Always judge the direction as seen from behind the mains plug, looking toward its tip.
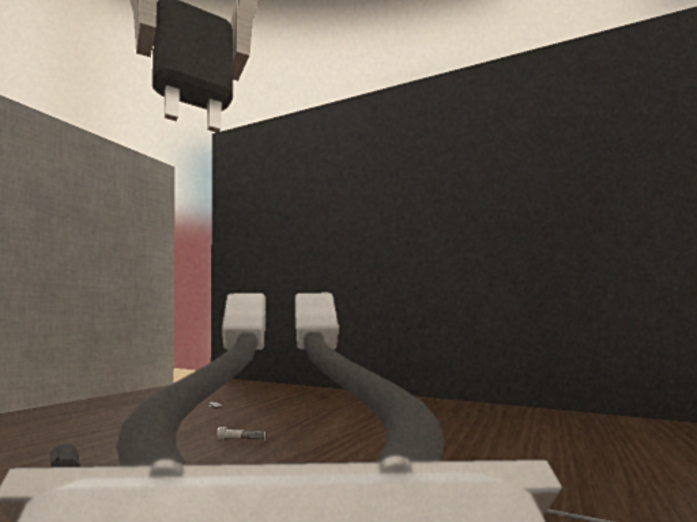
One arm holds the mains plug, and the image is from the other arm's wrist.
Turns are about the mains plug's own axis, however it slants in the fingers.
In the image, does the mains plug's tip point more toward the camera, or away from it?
Toward
